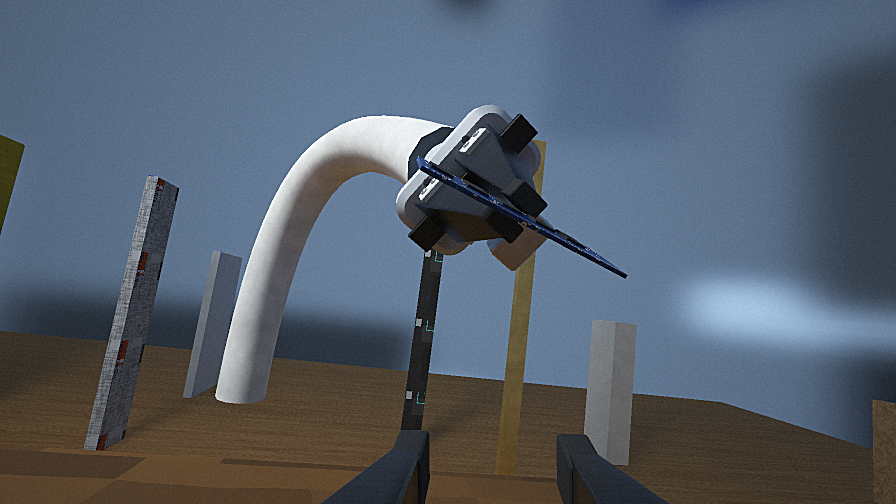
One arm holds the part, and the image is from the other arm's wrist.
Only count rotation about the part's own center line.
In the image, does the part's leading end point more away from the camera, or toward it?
Toward
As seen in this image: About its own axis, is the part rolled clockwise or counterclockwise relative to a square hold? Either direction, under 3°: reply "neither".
Counterclockwise
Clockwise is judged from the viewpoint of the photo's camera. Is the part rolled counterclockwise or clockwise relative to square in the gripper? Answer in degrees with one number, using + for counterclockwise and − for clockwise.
15
